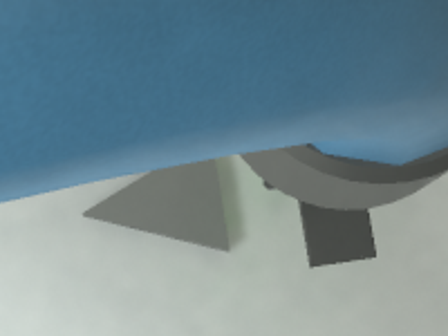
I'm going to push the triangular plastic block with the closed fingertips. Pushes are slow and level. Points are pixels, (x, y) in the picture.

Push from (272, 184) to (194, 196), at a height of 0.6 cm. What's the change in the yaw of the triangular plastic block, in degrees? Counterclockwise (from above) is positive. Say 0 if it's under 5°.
0
